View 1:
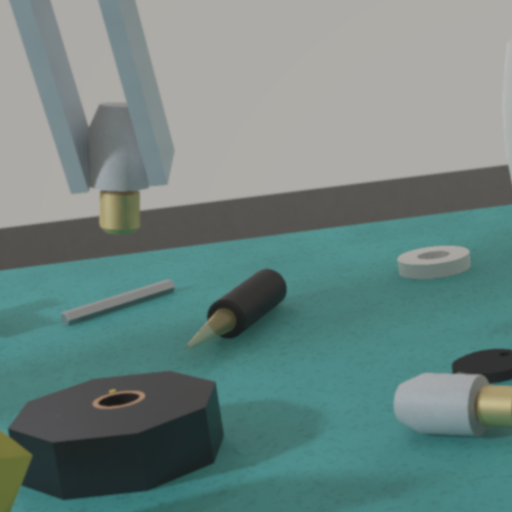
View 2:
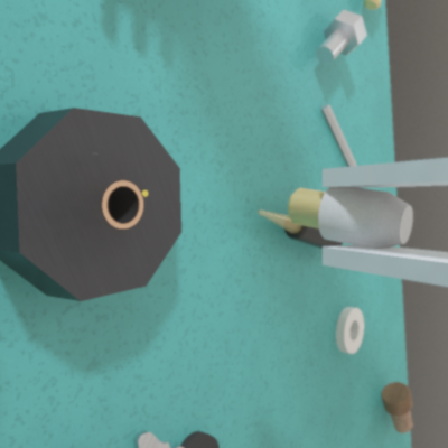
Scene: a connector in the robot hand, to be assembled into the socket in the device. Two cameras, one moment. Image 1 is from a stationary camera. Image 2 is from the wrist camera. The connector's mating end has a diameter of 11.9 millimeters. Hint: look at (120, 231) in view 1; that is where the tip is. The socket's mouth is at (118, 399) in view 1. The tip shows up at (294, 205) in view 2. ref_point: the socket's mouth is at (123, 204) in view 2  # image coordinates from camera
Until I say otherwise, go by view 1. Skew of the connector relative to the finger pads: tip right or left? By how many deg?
left, 8.3 degrees
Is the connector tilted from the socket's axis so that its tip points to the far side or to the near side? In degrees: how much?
near side, 0.5 degrees
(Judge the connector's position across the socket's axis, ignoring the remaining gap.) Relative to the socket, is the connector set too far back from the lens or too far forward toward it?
Too far back from the lens, 31 mm.
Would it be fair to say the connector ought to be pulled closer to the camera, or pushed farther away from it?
pulled
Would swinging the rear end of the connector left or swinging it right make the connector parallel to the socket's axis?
left
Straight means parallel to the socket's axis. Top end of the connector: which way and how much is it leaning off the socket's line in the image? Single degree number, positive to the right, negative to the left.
8.7°
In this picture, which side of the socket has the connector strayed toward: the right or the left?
It has strayed toward the right.
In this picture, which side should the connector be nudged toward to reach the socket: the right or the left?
It should be nudged toward the left.
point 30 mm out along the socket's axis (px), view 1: (101, 301)
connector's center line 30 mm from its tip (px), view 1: (119, 133)
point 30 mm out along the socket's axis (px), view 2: (193, 205)
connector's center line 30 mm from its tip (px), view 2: (378, 219)
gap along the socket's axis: 43 mm
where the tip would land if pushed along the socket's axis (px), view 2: (197, 204)
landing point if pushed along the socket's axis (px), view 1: (143, 365)
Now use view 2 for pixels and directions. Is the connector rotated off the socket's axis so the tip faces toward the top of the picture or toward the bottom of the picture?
up
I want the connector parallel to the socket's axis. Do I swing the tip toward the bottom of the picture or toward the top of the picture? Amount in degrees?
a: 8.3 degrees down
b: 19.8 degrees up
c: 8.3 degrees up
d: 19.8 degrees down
a
